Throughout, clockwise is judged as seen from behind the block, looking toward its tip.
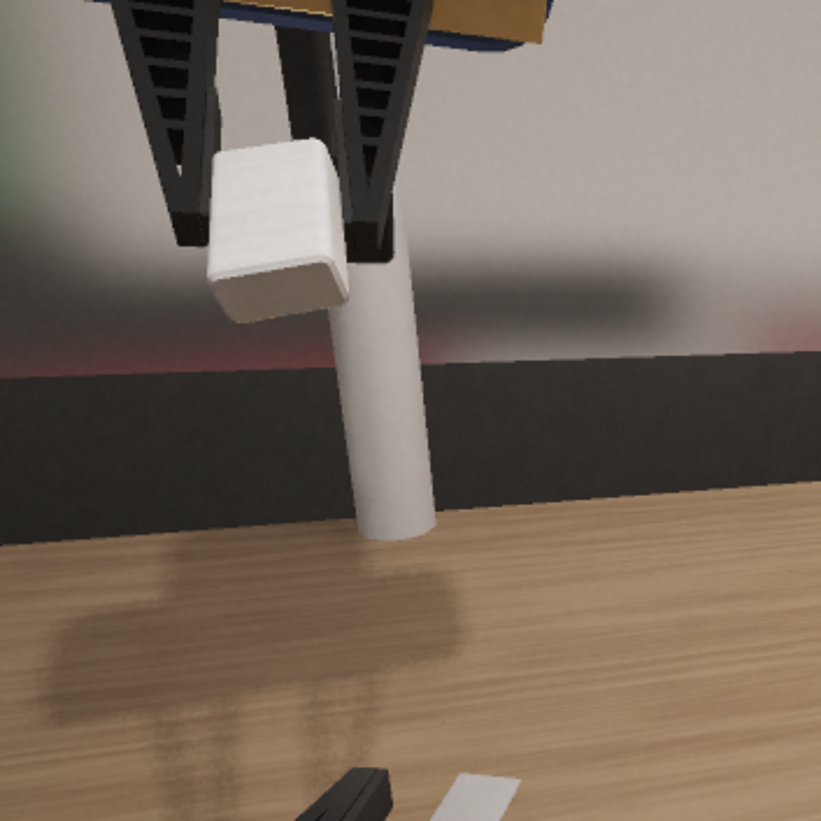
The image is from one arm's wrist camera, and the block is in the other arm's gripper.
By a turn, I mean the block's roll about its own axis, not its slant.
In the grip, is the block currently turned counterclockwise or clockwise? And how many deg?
Clockwise, 16 deg

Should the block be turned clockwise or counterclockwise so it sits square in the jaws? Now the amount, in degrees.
Counterclockwise, 16 deg

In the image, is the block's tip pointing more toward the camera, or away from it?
Toward
